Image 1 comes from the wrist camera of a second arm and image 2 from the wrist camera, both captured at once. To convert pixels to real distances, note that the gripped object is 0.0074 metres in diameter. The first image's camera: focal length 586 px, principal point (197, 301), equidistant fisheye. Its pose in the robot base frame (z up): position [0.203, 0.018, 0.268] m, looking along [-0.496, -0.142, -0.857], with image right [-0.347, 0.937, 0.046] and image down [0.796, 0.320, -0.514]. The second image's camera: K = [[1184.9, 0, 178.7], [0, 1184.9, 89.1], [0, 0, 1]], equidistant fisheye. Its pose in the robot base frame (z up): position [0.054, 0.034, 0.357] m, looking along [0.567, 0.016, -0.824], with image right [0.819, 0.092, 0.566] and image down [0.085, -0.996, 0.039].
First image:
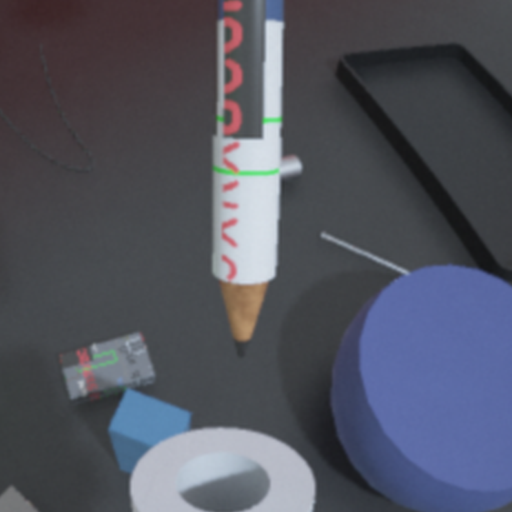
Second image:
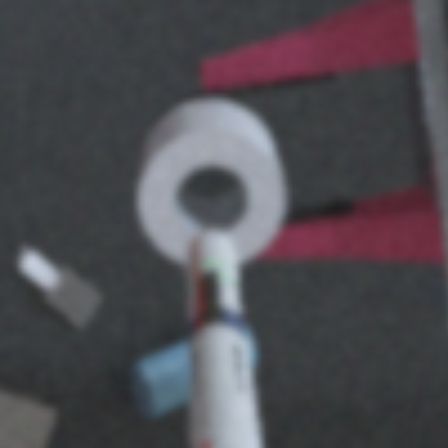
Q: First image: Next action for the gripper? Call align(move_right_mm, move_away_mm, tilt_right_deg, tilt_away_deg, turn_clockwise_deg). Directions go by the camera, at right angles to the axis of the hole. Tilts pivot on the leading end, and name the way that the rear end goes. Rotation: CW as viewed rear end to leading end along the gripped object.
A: align(-1.8, -1.1, 0, 0, 0)
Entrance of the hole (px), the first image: (223, 481)
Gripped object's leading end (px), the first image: (241, 356)
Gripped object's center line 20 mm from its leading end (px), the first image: (246, 202)
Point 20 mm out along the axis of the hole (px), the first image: (226, 361)
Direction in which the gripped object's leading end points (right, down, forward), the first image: [0.00, 0.92, 0.40]
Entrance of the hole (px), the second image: (212, 200)
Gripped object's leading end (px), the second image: (208, 228)
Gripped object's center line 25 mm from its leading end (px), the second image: (212, 286)
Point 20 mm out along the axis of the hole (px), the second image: (215, 238)
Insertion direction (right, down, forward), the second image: [0.00, -0.22, 0.98]
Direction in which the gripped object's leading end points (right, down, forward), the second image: [0.00, -0.22, 0.98]
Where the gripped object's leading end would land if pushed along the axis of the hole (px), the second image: (205, 191)
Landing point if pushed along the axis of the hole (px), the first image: (235, 477)
